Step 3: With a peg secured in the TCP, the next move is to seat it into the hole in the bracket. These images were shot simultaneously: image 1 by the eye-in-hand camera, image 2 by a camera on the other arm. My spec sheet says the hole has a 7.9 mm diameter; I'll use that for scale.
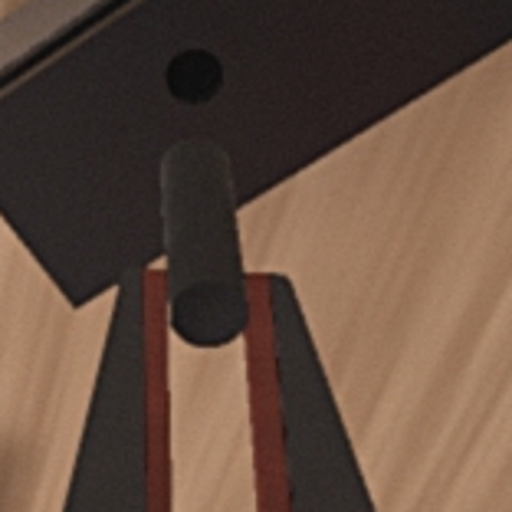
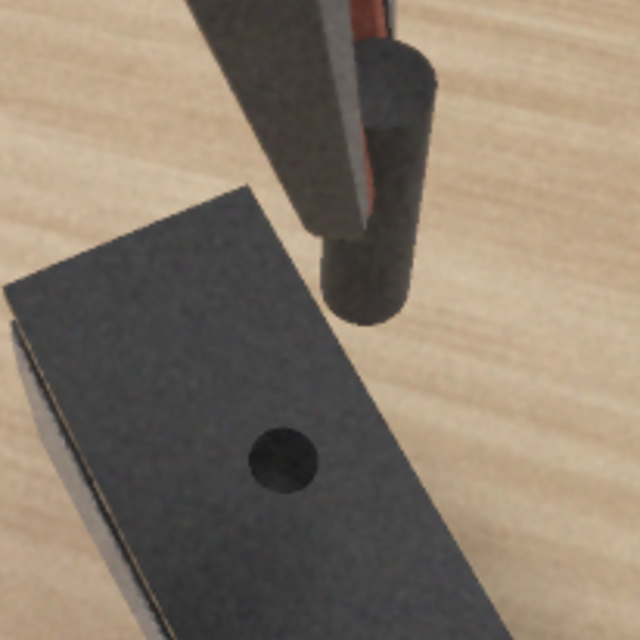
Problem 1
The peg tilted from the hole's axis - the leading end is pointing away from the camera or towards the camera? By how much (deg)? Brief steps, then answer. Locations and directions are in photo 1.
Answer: If it were straight, the peg would be seen about 23° from end-on
It's seen about 28° from end-on
Its tail end leans 28 - 23 = 5° away from the camera, so its leading end points towards the camera
Final answer: towards, 5°
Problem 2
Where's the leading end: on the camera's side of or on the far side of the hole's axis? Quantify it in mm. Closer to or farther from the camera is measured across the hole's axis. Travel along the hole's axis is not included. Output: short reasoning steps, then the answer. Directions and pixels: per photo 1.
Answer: Photo 1: leading end at (195, 168), hole at (194, 76)
Photo 2: leading end at (364, 286), hole at (283, 460)
Let g be the gap along the axis, d the offset away from photo 1's camera, and s the offset to the right in photo 1
s ≈ -1.3 mm
In photo 1 it looks 9.9 mm out along the axis: 0.33 g + 0.94 d + 0.01 s = 9.9
In photo 2 it looks 16.1 mm out along the axis: 0.35 g - 0.23 d - 0.91 s = 16.1
Solving: g = 40.3 mm, d = -3.6 mm
Final answer: camera's side, 3.6 mm
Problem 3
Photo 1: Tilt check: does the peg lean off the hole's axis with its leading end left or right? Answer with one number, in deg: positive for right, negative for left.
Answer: 1
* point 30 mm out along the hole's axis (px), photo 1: (206, 161)
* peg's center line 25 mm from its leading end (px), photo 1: (206, 289)
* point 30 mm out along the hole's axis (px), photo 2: (310, 350)
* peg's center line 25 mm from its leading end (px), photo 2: (377, 121)
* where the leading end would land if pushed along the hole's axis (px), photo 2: (316, 449)
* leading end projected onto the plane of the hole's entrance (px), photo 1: (181, 51)
